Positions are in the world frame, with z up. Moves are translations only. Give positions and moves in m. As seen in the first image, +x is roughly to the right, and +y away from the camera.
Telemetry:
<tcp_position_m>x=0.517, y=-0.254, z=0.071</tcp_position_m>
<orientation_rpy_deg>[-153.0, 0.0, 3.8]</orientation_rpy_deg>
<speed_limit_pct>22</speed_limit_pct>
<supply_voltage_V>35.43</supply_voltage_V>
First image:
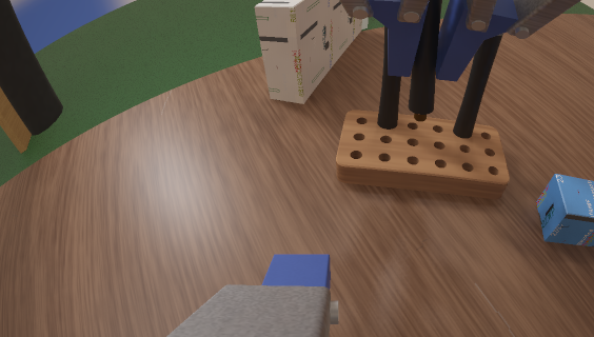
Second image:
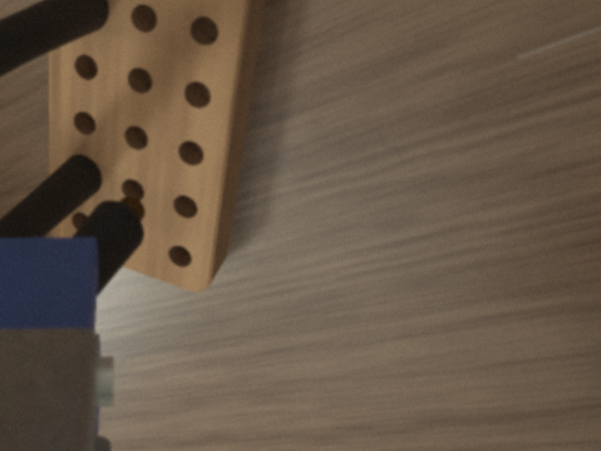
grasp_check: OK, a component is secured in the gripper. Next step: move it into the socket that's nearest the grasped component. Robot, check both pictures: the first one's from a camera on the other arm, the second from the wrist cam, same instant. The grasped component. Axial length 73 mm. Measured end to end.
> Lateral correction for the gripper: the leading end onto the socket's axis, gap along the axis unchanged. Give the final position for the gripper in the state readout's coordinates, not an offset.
x=0.517, y=-0.256, z=0.071
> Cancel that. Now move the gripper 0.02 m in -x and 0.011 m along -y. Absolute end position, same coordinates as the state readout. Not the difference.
x=0.497, y=-0.265, z=0.071
